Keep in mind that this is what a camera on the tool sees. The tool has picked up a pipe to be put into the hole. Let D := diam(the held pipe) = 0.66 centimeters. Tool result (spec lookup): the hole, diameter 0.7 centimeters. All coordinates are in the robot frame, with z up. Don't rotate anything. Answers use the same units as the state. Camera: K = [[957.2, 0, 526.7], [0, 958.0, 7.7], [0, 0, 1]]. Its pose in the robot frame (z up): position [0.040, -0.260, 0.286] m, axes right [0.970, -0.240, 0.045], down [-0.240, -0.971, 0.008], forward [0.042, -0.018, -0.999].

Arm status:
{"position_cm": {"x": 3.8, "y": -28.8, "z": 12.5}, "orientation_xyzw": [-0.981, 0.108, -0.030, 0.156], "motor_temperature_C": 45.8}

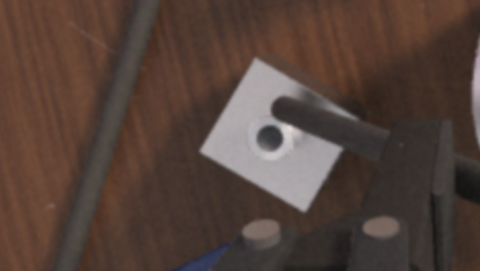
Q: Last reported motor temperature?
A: 45.8 C
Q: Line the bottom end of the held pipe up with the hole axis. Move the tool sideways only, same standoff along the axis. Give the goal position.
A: {"x": 3.2, "y": -29.5, "z": 12.5}
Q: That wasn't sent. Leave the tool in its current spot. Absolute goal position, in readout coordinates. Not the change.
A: {"x": 3.8, "y": -28.8, "z": 12.5}
